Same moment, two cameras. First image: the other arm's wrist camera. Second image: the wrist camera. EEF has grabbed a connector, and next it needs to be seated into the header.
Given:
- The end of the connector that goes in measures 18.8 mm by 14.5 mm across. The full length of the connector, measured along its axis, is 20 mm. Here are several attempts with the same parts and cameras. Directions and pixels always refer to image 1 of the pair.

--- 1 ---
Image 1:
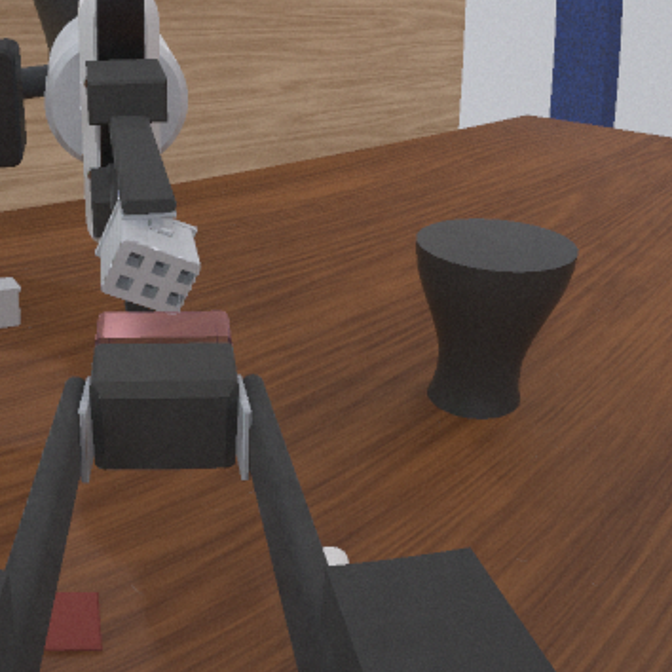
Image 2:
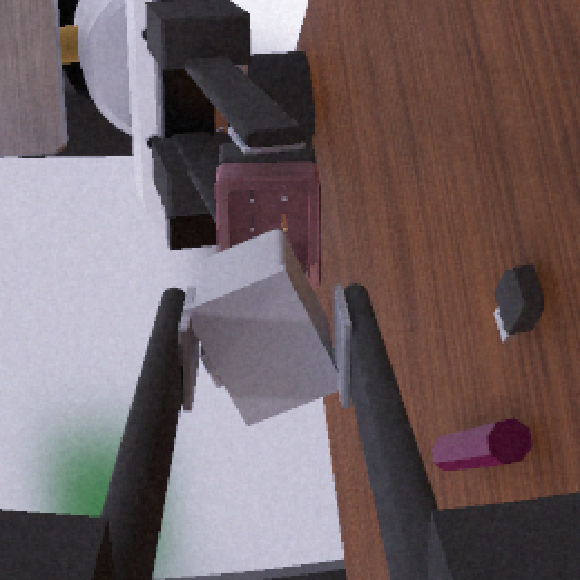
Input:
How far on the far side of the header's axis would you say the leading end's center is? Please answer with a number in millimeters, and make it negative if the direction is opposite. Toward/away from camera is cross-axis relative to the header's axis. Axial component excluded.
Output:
-1.1
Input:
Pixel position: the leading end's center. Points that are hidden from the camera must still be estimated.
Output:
(150, 278)
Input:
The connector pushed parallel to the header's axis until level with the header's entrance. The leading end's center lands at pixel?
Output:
(149, 349)
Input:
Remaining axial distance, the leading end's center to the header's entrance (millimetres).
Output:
27.9 mm

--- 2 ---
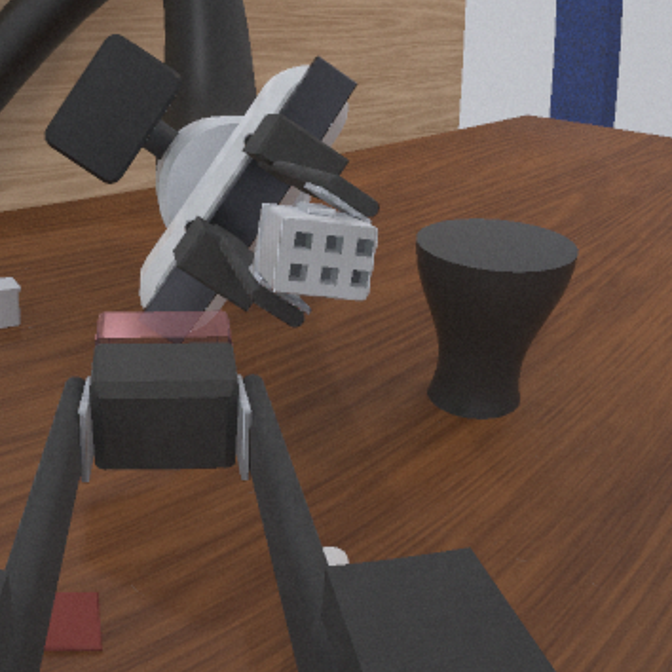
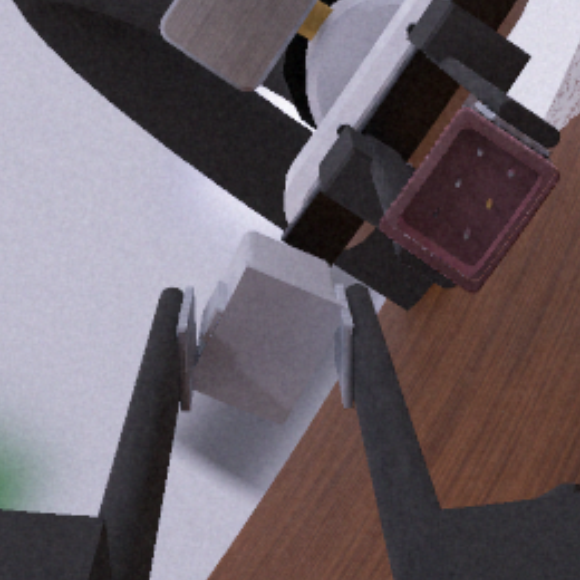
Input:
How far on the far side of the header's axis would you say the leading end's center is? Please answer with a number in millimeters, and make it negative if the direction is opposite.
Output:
-10.7
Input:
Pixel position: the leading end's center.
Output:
(326, 259)
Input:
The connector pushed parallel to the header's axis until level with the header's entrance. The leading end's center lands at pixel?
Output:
(330, 269)
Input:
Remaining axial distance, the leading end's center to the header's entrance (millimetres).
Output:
4.1 mm

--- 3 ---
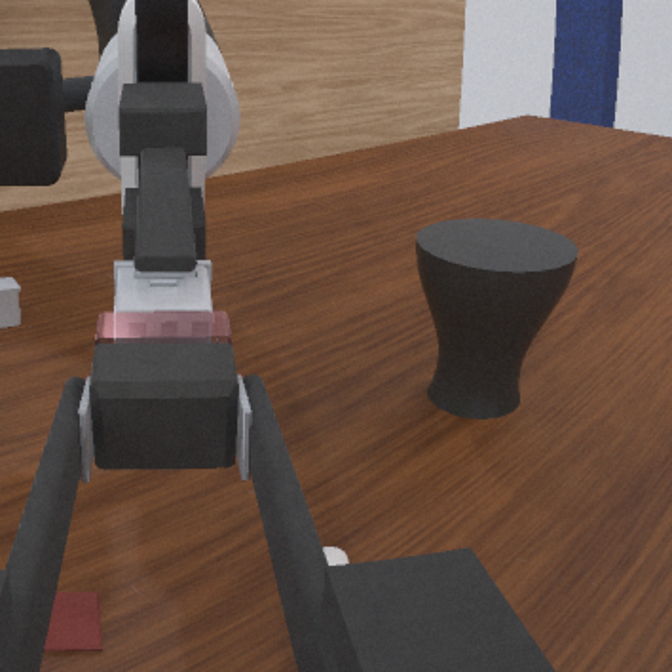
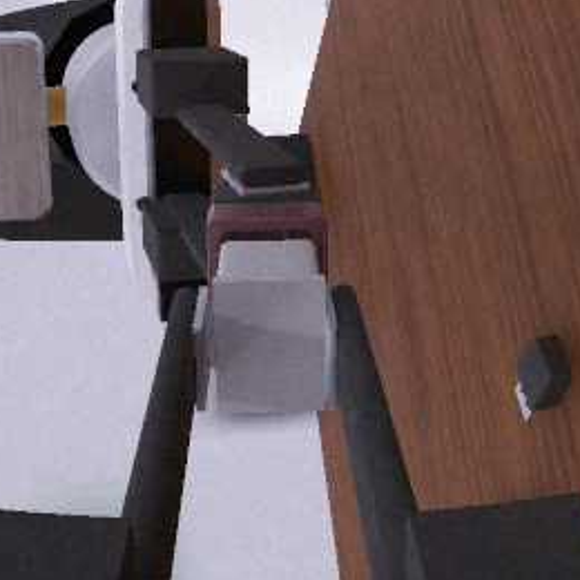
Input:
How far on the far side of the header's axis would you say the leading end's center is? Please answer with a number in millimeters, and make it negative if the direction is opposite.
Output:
0.0
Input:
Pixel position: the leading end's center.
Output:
(163, 342)
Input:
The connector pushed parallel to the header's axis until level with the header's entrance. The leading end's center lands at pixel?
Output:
(163, 353)
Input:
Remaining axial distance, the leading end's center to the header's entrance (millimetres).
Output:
4.0 mm

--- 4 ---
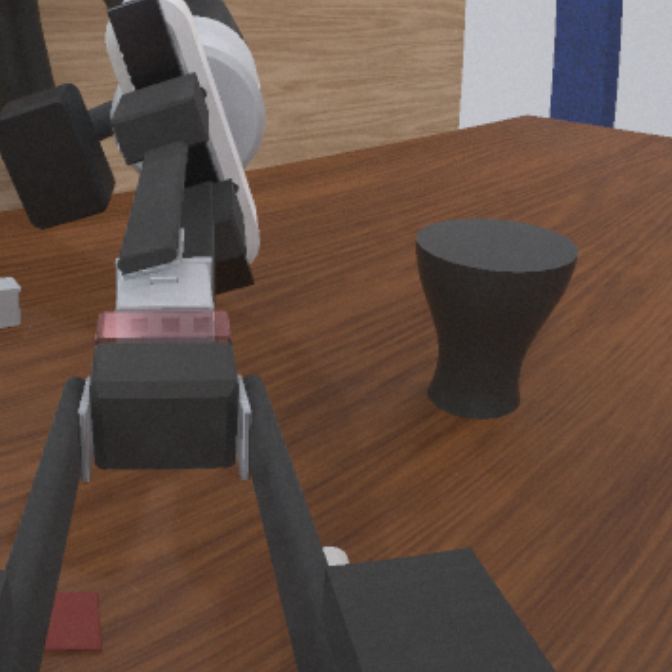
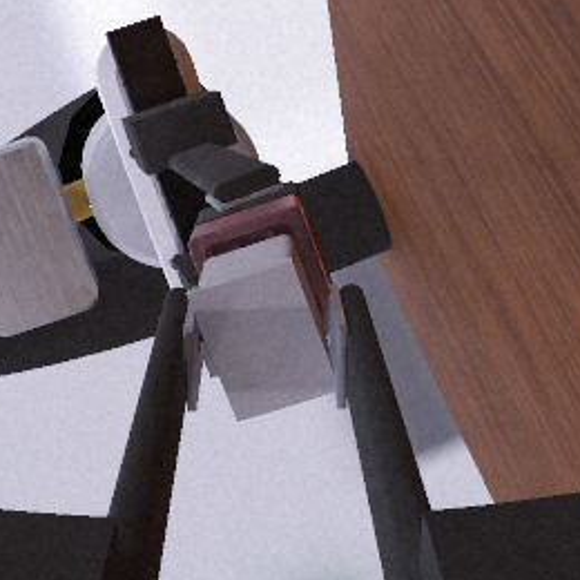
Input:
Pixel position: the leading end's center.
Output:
(165, 338)
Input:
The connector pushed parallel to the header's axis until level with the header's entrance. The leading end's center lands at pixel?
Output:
(165, 353)
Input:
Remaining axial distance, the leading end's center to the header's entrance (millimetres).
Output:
5.4 mm

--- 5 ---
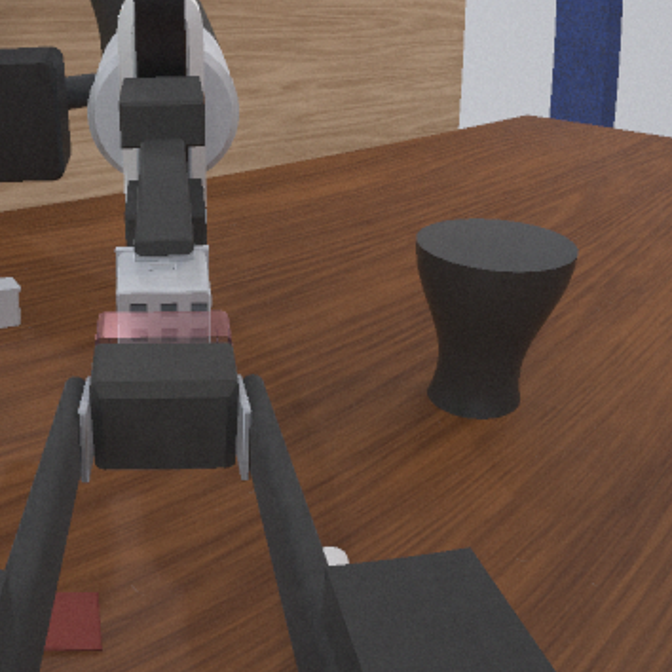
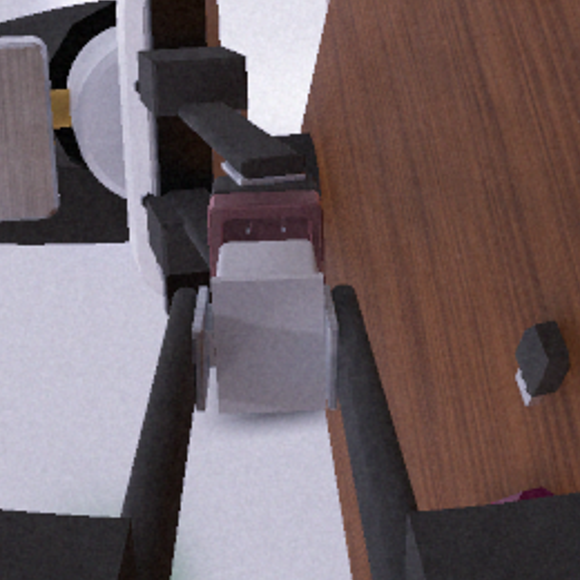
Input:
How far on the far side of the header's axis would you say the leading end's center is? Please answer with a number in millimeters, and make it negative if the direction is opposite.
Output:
0.0
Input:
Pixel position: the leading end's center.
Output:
(163, 323)
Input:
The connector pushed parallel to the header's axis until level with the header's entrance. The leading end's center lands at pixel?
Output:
(164, 353)
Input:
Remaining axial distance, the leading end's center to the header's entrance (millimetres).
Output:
11.1 mm
